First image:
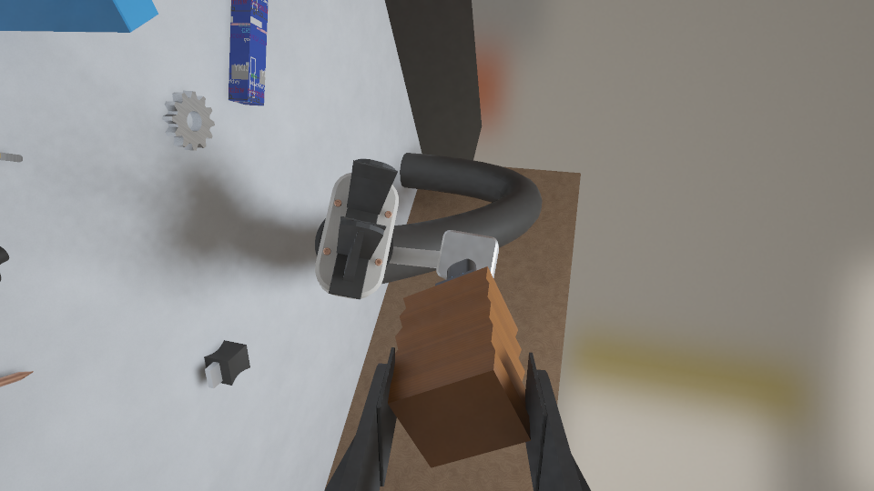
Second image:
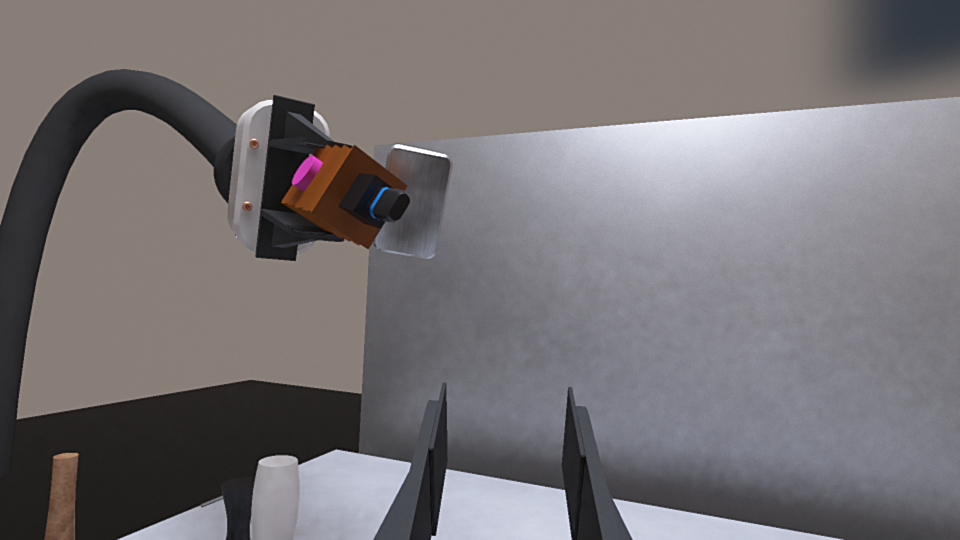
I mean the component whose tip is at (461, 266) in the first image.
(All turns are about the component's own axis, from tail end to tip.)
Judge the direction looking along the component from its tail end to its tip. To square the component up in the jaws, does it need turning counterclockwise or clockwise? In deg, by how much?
clockwise, 25 degrees

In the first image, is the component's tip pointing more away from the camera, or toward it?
away

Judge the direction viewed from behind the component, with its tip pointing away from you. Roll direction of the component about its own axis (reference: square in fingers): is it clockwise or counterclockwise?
counterclockwise

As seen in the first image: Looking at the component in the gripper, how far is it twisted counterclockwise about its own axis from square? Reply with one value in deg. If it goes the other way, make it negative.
25

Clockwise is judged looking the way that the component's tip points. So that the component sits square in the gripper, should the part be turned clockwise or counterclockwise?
clockwise
